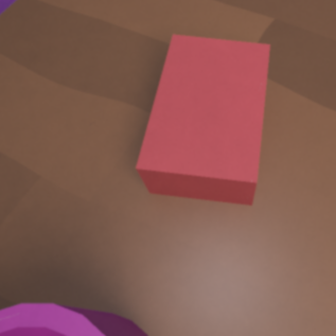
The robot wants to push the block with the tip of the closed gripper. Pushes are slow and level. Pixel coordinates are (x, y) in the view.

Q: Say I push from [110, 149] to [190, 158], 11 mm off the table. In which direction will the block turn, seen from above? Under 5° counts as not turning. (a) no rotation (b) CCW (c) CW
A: b

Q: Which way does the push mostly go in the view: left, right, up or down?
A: right
